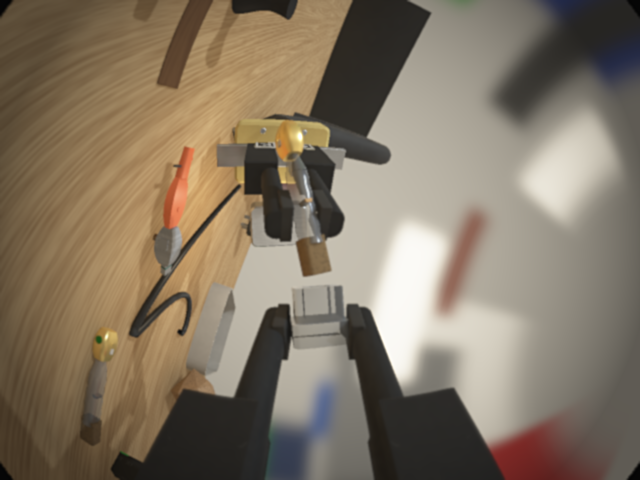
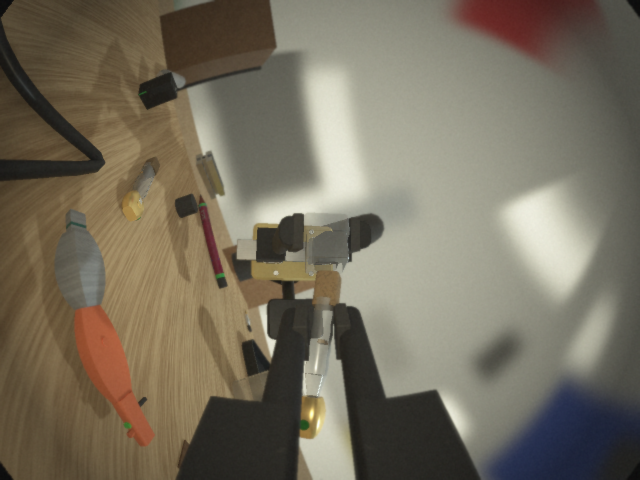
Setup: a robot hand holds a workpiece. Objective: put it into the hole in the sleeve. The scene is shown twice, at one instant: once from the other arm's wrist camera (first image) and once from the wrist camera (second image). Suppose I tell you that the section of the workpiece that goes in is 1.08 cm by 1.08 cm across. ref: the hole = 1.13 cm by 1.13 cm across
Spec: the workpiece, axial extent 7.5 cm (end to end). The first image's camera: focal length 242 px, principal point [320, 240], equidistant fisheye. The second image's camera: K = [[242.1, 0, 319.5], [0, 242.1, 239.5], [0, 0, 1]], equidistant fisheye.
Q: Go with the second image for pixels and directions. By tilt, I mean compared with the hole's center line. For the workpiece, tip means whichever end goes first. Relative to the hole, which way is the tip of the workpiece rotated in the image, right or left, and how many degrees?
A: Right, 9 degrees
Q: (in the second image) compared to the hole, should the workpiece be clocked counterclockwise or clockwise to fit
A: clockwise
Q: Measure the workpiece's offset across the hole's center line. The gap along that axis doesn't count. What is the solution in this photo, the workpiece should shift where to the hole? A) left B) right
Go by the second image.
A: A
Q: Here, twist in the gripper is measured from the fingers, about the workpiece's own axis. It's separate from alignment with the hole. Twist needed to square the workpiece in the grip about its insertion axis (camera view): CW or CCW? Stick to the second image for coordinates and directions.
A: CW
